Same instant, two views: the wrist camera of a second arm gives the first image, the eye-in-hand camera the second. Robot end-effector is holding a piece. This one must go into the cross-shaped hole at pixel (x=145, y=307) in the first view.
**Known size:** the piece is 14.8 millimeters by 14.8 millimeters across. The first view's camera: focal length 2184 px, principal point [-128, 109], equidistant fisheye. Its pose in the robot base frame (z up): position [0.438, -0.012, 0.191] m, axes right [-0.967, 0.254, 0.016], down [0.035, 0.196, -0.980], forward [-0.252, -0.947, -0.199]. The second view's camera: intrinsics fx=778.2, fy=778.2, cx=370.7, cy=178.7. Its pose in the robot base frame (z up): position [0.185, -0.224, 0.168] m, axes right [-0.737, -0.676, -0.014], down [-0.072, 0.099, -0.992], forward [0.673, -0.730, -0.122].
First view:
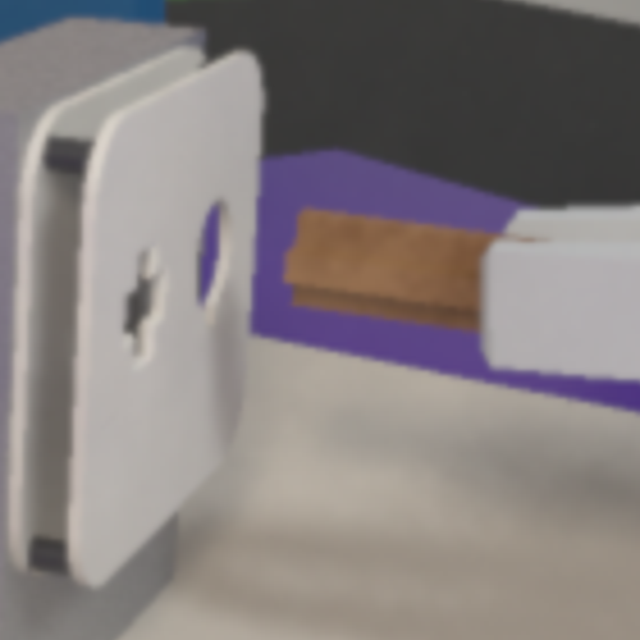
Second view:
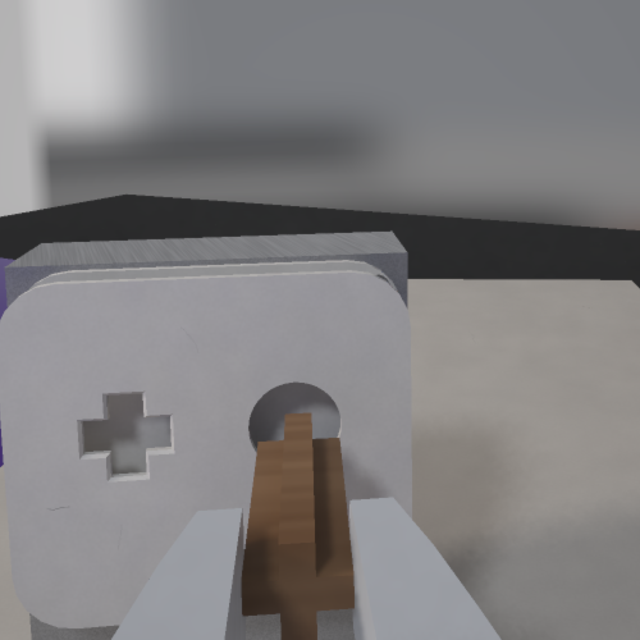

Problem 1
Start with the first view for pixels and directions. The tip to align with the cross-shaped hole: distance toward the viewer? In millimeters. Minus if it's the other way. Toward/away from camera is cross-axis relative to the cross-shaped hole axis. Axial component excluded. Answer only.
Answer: 32
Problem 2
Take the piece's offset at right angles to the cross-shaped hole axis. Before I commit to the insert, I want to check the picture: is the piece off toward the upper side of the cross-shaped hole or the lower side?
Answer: It's off toward the upper side in the picture.
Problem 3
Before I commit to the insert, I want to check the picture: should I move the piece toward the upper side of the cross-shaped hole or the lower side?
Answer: Move it toward the lower side in the picture.
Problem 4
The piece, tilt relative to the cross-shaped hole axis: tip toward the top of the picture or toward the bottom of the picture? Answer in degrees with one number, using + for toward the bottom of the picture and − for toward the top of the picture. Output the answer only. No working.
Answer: -0.7
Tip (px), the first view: [298, 256]
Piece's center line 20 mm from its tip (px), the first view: [419, 273]
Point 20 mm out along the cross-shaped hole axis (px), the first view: [275, 325]
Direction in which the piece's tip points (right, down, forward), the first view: [-0.88, -0.11, 0.45]
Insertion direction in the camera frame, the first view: [-0.90, -0.10, 0.43]
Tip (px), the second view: [299, 452]
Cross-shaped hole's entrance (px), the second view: [126, 436]
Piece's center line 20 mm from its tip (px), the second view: [298, 512]
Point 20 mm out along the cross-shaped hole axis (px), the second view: [102, 489]
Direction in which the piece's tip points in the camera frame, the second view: [-0.09, -0.13, 0.99]
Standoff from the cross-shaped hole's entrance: 14 mm
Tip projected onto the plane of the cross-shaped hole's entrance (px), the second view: [298, 419]
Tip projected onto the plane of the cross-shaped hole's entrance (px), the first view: [215, 245]
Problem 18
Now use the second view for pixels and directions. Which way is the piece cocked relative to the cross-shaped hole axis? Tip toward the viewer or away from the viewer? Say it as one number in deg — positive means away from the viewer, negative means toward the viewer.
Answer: -0.7
